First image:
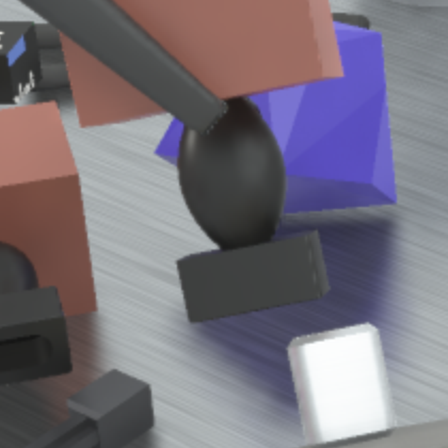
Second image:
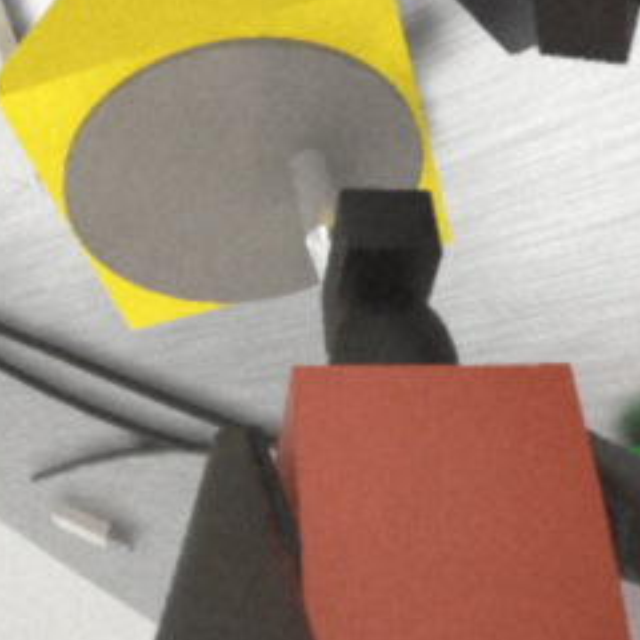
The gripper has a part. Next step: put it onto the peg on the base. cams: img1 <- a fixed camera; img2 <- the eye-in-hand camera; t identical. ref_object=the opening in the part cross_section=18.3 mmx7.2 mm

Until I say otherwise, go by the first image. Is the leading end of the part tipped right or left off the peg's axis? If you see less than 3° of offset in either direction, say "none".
none

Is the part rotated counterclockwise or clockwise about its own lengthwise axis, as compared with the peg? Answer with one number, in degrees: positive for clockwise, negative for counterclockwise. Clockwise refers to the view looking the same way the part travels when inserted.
19.7

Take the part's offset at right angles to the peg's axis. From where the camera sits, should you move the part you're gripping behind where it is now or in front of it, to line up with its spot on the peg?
In front

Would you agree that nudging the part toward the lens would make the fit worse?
No

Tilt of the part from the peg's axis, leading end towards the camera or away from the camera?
Away

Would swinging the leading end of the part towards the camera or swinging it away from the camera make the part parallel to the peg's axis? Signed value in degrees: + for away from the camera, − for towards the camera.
-5.0
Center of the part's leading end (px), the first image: (260, 307)
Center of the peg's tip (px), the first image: (331, 330)
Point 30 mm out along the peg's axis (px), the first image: (298, 167)
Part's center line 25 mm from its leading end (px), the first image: (232, 172)
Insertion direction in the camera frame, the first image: [0.19, 0.98, 0.04]
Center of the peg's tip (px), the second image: (333, 266)
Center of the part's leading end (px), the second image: (374, 244)
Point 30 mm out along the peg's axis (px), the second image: (366, 420)
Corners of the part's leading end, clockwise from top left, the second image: (339, 186), (432, 187), (404, 296), (319, 296)
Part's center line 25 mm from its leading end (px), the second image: (391, 380)
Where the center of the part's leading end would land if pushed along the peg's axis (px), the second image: (365, 213)
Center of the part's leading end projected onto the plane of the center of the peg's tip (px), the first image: (267, 342)
